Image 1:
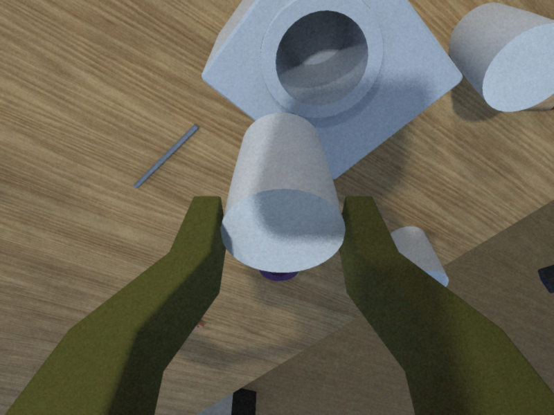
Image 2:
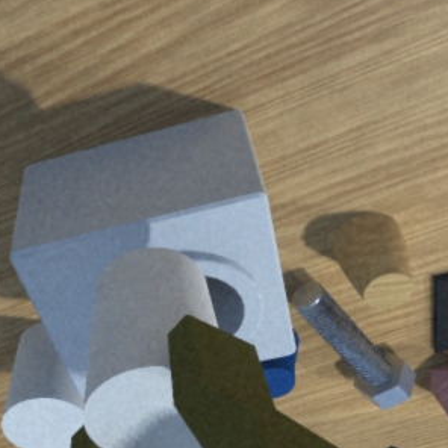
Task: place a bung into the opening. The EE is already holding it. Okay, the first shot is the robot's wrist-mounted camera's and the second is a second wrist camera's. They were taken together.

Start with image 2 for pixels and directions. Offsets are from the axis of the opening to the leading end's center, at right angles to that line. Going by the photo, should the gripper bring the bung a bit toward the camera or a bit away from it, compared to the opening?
A bit away from the camera, 24.4 mm.

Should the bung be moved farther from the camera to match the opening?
Yes

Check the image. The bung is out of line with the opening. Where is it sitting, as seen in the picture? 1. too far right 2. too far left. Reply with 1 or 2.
2

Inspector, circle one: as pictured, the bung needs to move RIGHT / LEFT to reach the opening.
Right

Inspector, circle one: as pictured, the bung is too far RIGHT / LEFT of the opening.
Left
